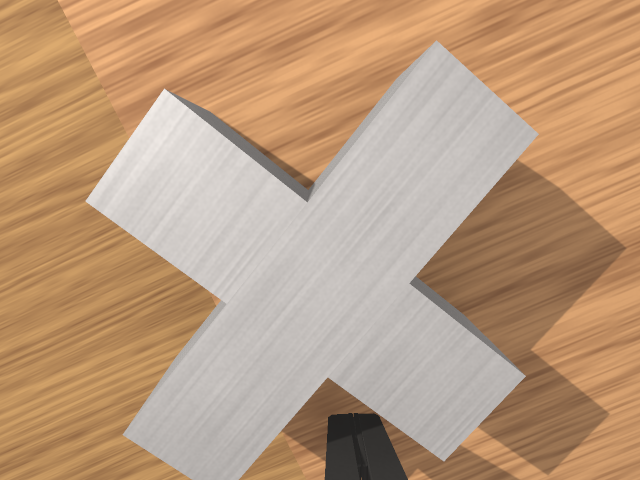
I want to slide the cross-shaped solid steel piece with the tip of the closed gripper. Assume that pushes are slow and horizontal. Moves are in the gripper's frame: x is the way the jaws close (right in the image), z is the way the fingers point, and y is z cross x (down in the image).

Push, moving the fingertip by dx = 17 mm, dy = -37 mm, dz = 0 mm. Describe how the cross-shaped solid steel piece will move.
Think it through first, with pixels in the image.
The push goes from (352, 419) to (422, 281).
In the image, it goes mostly up.
The center of mass is at (316, 270). Projected to the push's height, it's at (316, 265).
The push's line passes right of the center of mass.
Pushing up, right of the center of mass, turns it counterclockwise.
Answer: It slides, and turns counterclockwise by about 35° (seen from above).

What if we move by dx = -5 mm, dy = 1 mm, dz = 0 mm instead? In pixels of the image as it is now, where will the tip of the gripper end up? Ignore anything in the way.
(332, 422)

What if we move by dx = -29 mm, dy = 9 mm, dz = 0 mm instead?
(244, 454)

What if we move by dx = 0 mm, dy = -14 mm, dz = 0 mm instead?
(353, 371)
